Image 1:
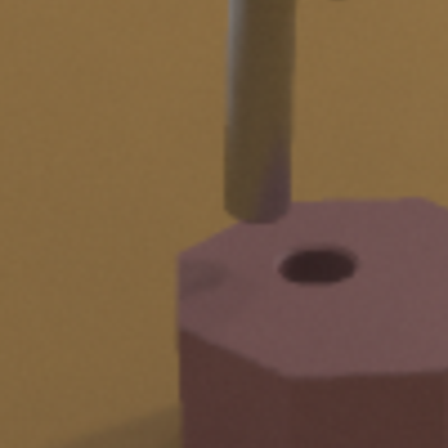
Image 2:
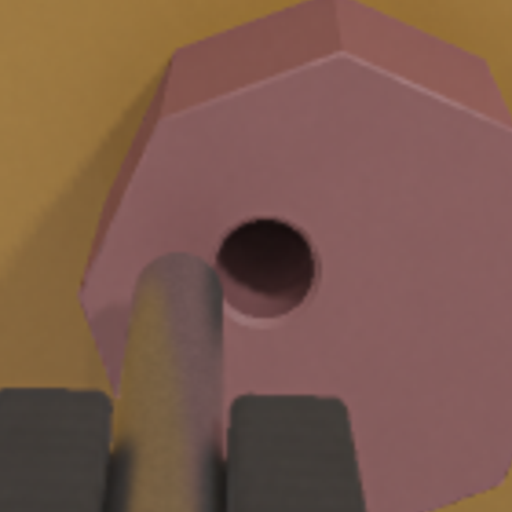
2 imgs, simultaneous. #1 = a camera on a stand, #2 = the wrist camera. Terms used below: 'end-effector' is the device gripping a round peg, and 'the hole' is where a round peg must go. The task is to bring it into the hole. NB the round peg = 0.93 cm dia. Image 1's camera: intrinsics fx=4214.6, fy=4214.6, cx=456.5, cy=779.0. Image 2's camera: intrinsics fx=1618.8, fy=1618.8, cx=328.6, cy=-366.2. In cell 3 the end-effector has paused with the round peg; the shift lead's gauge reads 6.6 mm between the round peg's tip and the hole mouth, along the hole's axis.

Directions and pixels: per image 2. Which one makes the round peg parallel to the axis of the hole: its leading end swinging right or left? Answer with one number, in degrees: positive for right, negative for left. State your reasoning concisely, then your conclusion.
Leading end at (177, 295)
30 mm back along its center line: (169, 427)
If it were straight, that would be at (155, 447)
The difference has a component of 12.2 px right
At about 11.97 px/mm, that's 12.2 / 11.97 = 1.0 mm
Its back end leans asin(1.0 / 30) = 2° that way, so its leading end points left
Answer: 2
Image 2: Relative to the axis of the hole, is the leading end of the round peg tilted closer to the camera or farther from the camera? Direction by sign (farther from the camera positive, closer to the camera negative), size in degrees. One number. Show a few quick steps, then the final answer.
Leading end at (177, 295)
30 mm back along its center line: (169, 427)
If it were straight, that would be at (155, 447)
The difference has a component of 20.8 px closer to the camera
At about 11.87 px/mm, that's 20.8 / 11.87 = 1.8 mm
Its back end leans asin(1.8 / 30) = 3° that way, so its leading end points farther from the camera
Answer: 3
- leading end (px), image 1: (256, 211)
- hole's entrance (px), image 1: (316, 263)
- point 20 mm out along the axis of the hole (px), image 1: (313, 134)
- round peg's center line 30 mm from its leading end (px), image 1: (262, 9)
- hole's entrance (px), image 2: (264, 271)
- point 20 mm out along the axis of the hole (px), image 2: (262, 358)
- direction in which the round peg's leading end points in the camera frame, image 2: [-0.07, 0.04, 1.00]
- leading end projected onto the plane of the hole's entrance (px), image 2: (181, 269)
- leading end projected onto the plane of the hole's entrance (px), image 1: (257, 254)
